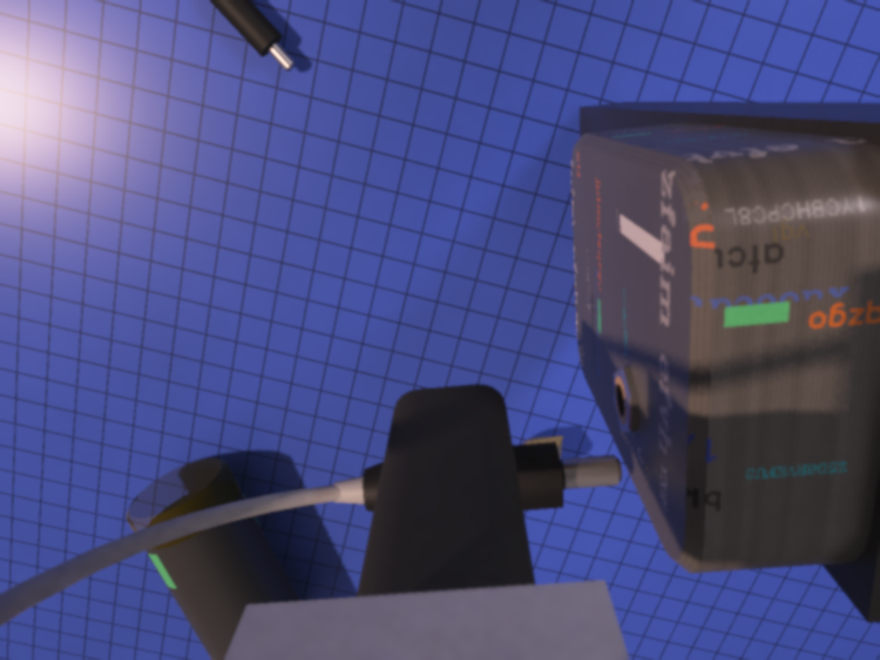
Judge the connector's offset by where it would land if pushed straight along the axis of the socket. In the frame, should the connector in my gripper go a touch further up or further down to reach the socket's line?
up
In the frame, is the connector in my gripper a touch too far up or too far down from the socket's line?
down
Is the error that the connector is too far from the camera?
Yes
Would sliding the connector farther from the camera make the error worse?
Yes
